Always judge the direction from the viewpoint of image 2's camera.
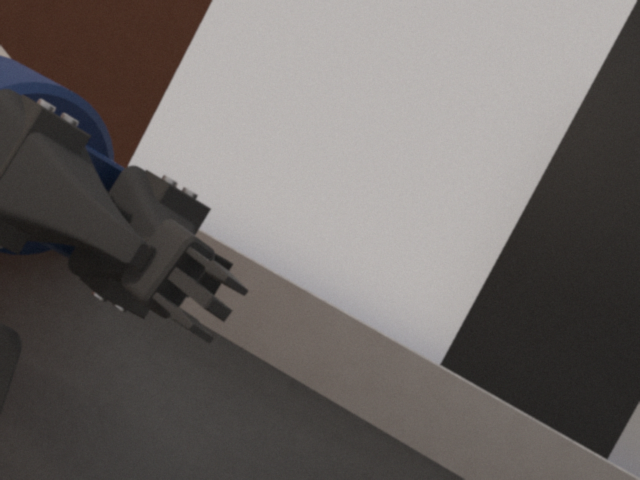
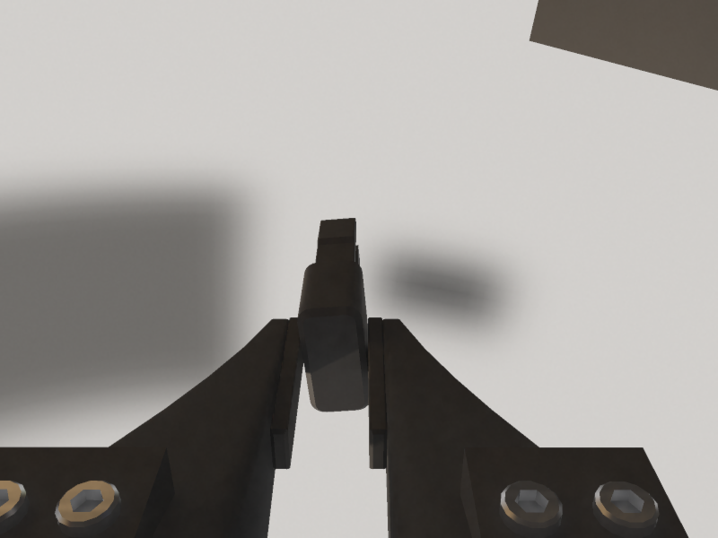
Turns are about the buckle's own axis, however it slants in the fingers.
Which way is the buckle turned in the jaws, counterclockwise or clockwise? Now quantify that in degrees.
5° counterclockwise
